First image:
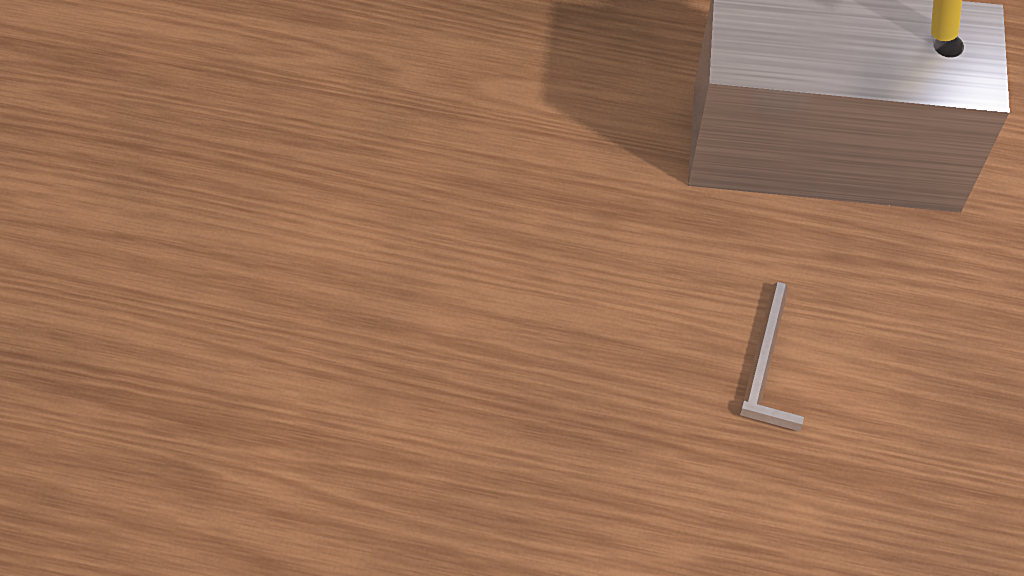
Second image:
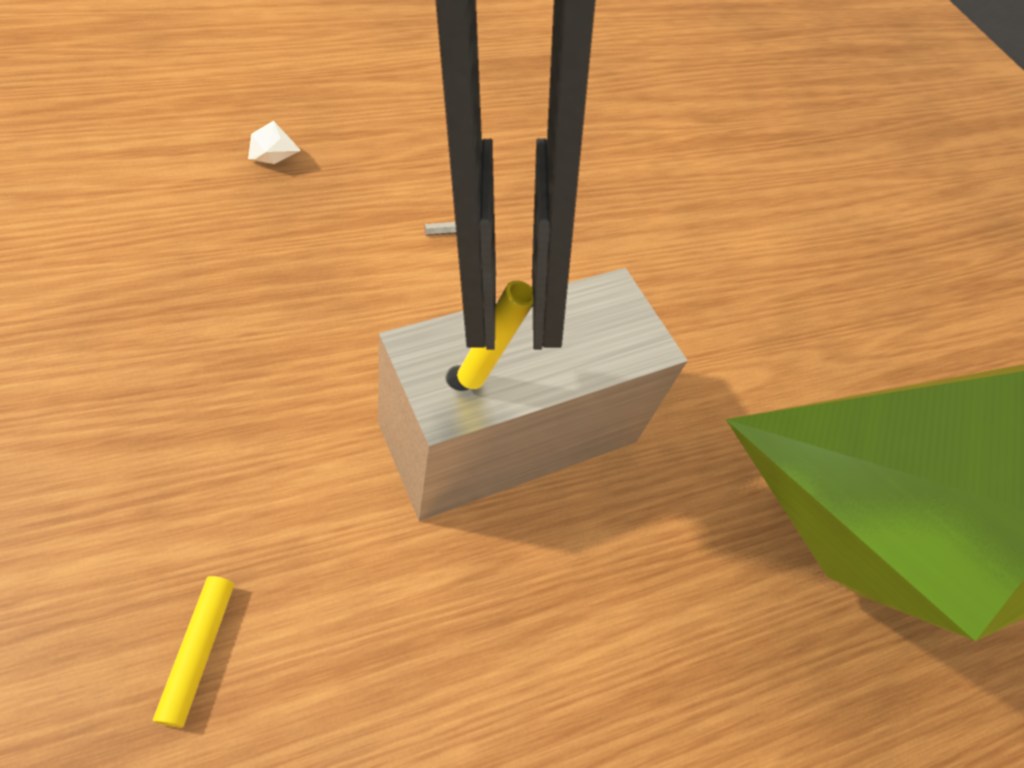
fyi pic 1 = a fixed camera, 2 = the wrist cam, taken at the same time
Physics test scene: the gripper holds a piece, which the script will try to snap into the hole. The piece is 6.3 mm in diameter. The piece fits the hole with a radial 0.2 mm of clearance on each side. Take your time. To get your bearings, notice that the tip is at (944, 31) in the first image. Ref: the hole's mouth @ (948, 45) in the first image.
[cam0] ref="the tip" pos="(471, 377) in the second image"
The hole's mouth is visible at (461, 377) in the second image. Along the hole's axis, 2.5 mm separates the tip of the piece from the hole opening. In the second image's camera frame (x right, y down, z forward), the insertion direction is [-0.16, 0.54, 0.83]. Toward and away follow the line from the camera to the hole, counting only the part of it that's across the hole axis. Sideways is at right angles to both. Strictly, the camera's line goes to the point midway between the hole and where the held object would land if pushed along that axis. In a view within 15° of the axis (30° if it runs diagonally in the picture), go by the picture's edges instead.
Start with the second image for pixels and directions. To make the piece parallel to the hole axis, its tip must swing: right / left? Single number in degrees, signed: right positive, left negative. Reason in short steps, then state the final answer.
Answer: Tip at (471, 377)
30 mm back along its center line: (519, 296)
If it were straight, that would be at (488, 291)
The difference has a component of 31.2 px right
At about 5.23 px/mm, that's 31.2 / 5.23 = 6.0 mm
Its top leans asin(6.0 / 30) = 12° that way, so its tip points left
Final answer: +12
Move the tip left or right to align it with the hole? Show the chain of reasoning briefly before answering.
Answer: Tip at (471, 377), hole at (461, 377)
Gap along the axis ≈ 2.5 mm
Pushed straight in, it lands at (469, 383)
Its miss has a component of 9.8 px right
Scale that way ≈ 4.41 px/mm
Offset = 9.8 / 4.41 = 2.2 mm
Final answer: Left
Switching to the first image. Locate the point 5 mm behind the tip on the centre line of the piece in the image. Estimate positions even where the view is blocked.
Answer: (946, 15)
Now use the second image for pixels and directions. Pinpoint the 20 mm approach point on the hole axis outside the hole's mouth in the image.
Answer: (470, 324)
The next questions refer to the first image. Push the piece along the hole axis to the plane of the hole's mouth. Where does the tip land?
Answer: (942, 38)
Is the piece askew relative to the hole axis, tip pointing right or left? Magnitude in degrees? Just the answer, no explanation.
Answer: 11 degrees right
